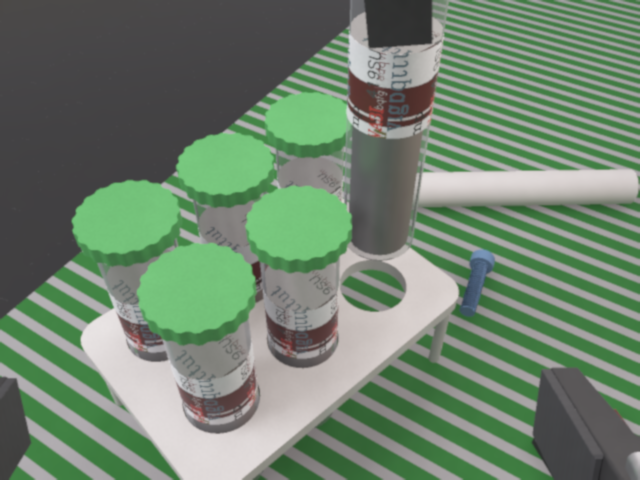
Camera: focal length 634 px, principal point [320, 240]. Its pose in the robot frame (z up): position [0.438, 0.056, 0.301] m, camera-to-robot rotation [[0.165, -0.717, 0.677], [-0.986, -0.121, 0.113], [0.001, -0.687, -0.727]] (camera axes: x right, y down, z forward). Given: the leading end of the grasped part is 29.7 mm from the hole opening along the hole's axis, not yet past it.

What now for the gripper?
It's lined up and straight, so guide it straight in.

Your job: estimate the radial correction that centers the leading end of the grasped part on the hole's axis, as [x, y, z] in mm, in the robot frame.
[-0.1, -0.1, 0.0]

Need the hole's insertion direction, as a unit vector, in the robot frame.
[0.00, 0.00, -1.00]

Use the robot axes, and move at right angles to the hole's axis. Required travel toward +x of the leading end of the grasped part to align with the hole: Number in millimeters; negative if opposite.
-0.1

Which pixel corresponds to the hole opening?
[373, 284]

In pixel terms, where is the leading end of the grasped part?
[377, 236]

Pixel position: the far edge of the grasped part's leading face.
[379, 214]

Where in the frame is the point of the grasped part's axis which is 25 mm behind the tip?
[381, 188]

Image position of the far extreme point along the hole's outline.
[375, 260]

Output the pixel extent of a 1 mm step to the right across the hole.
2.4

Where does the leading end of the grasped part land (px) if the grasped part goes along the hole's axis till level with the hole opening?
[372, 284]
